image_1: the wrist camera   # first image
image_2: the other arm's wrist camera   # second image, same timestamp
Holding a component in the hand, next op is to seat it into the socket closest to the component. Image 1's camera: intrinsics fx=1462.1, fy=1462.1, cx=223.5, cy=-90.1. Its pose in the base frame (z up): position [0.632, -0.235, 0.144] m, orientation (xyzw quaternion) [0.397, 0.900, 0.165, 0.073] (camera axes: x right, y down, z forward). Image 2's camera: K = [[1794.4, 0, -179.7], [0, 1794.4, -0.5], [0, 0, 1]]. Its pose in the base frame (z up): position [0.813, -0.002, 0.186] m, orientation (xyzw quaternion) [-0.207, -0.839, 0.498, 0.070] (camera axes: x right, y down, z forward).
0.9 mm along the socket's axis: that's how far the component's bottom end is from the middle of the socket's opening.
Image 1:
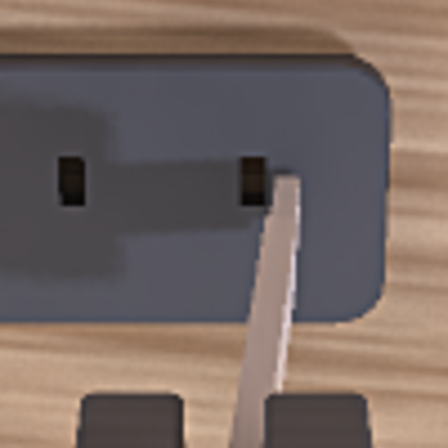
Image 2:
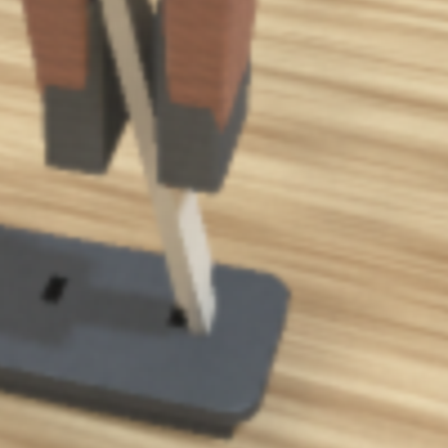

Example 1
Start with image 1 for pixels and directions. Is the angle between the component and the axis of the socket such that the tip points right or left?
right

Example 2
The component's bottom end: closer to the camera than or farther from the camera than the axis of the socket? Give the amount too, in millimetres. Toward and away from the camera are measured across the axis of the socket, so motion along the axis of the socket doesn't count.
2 mm farther

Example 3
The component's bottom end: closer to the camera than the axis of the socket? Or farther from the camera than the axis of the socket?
farther

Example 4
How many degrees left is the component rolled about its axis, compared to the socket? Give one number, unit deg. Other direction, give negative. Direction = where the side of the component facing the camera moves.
0

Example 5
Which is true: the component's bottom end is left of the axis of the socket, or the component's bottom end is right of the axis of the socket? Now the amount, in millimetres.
4 mm right

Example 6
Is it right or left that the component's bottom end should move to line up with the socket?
left

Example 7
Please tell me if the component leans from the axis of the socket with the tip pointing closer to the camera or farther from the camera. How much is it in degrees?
11° closer

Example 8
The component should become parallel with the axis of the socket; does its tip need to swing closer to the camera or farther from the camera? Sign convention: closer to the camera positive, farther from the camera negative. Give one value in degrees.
-11
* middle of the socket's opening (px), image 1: (253, 181)
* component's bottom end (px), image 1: (288, 197)
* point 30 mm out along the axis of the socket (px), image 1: (259, 361)
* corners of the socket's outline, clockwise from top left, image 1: (240, 155), (266, 155), (266, 206), (240, 206)
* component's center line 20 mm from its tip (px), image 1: (267, 341)
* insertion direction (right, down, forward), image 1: [0.00, -0.36, 0.93]
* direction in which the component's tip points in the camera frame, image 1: [0.14, -0.52, 0.84]
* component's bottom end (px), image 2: (203, 319)
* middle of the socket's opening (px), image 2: (180, 313)
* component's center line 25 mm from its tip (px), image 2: (174, 201)
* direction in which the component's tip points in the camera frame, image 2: [0.28, 0.76, 0.58]
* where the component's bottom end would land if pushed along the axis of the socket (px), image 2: (203, 324)
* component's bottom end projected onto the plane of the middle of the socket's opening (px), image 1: (288, 193)

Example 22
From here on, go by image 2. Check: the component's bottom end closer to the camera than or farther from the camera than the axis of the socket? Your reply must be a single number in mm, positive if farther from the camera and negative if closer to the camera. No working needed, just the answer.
-2
